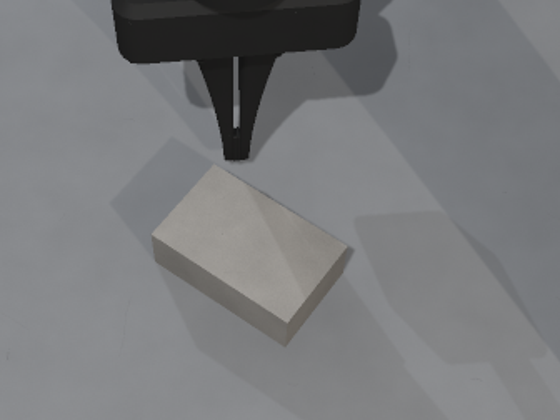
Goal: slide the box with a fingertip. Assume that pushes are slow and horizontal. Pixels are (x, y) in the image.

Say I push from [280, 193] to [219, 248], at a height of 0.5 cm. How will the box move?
It slides, and turns counterclockwise by about 35° (seen from above).
